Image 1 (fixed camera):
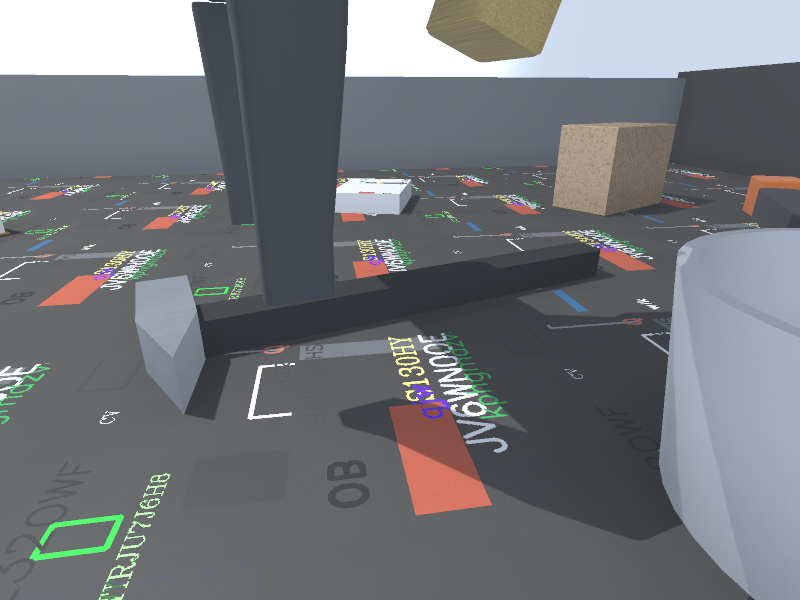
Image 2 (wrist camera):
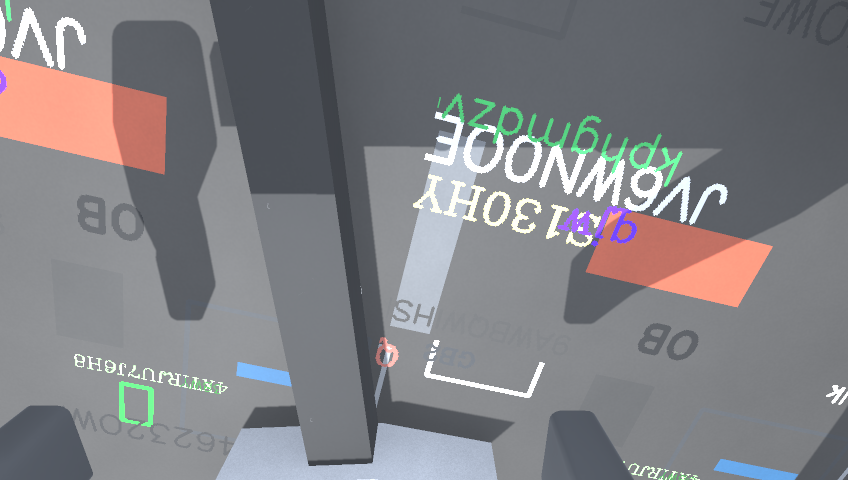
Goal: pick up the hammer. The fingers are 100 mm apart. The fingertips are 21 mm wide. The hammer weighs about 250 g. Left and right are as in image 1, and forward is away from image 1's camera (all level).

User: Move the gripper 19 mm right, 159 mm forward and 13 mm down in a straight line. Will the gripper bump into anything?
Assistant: No.
